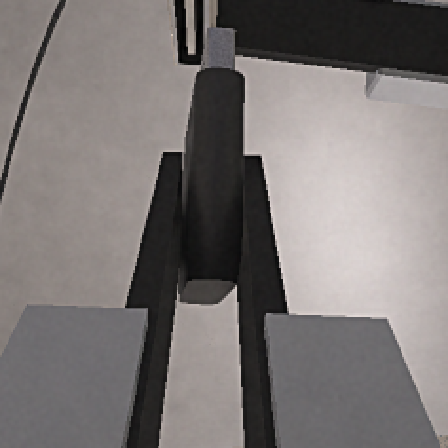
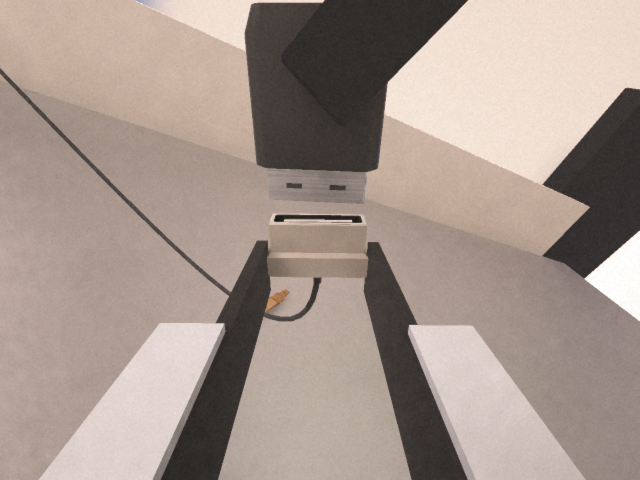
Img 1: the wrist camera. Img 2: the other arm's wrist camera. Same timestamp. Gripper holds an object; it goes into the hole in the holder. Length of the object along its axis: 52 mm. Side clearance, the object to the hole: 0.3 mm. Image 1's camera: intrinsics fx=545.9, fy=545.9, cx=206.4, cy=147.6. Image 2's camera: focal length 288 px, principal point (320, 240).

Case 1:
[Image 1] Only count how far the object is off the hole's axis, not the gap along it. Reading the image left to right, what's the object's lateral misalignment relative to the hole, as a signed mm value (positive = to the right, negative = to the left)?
+6.1 mm

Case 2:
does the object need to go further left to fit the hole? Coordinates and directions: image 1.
yes

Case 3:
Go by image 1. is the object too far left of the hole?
no

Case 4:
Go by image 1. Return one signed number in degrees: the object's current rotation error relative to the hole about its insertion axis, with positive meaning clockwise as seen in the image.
5

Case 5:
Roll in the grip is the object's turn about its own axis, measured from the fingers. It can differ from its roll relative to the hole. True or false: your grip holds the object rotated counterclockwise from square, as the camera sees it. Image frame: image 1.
False

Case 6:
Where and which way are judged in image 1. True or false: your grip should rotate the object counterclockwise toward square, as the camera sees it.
True
